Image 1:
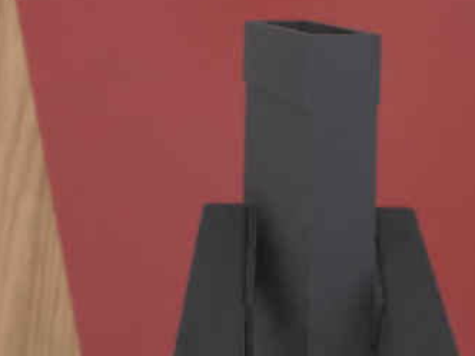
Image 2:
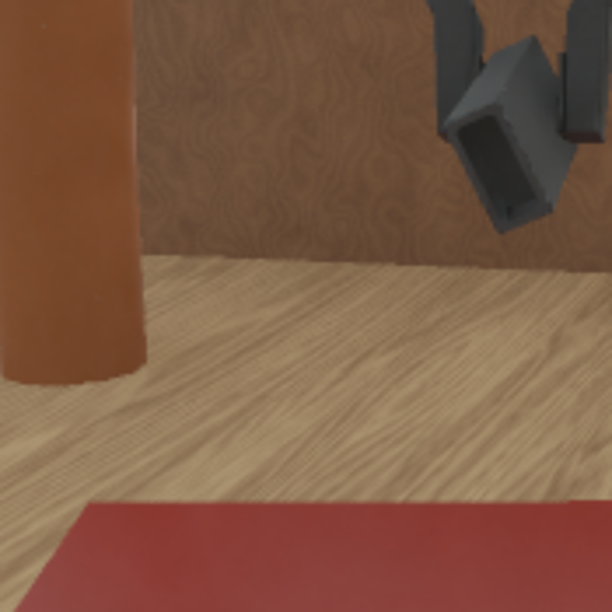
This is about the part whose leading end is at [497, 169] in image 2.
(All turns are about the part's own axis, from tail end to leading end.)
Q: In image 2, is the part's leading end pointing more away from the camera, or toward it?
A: toward
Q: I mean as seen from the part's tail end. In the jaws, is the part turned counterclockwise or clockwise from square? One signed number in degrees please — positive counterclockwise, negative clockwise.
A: -24
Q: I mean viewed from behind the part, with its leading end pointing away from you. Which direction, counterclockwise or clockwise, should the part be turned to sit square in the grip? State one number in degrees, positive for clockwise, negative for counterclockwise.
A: -24
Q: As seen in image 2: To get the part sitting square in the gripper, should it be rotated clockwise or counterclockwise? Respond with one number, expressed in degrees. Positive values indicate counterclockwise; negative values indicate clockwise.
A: -24
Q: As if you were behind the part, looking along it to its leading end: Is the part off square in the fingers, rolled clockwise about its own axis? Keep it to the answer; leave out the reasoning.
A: yes
